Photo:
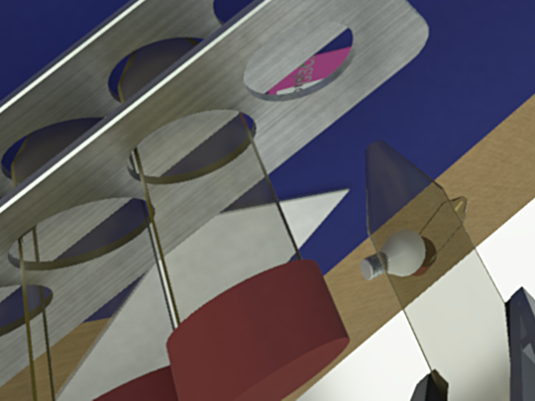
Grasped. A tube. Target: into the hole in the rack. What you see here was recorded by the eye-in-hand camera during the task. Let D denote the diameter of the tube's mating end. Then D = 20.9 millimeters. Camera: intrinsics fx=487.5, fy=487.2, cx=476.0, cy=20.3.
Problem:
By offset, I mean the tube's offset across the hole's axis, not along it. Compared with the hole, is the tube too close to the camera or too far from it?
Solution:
Too far

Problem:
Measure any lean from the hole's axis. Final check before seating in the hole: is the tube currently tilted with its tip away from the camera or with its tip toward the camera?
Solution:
It is tilted with its tip 6.7° toward the camera.

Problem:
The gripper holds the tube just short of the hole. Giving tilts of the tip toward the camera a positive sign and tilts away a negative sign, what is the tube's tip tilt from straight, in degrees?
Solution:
+6.7°

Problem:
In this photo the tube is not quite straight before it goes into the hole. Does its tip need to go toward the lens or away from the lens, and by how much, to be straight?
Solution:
Away from the lens, 6.7°

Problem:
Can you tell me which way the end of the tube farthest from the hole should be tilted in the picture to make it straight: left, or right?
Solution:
Right

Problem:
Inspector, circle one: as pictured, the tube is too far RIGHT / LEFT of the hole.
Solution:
Right
